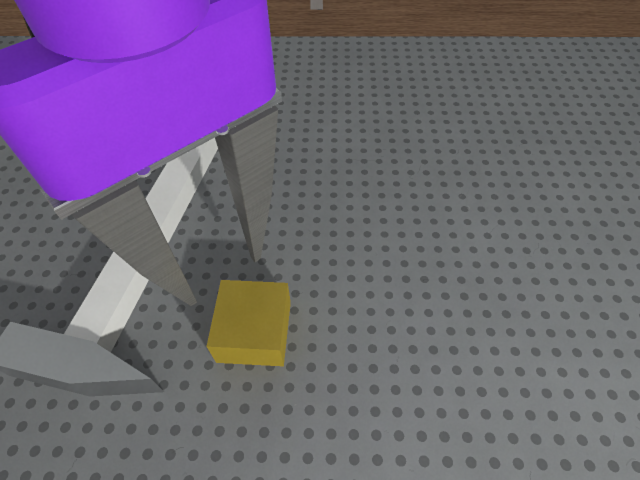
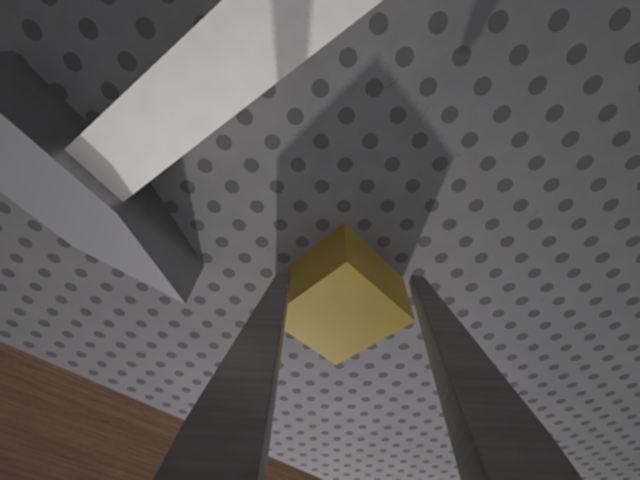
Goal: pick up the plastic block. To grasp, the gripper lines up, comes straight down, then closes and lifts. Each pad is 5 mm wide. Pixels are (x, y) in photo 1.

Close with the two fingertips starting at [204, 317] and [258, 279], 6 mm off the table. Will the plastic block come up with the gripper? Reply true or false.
false
